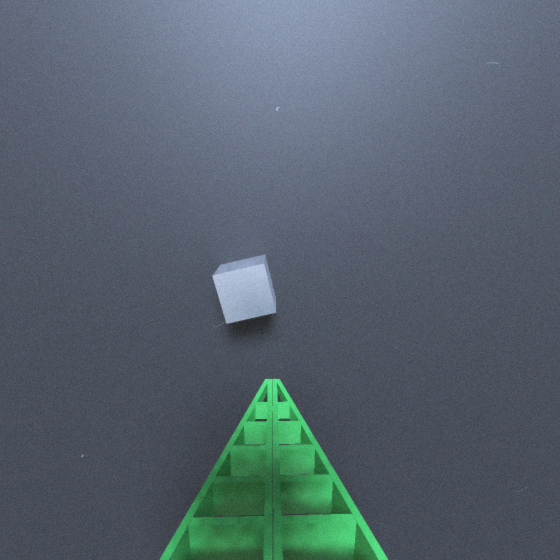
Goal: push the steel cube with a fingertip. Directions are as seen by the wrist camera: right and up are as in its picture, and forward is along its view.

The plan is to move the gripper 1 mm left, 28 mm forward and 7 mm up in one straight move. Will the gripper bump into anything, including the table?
Yes

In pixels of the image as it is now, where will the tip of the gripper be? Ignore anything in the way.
(272, 354)

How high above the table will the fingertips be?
-16 mm
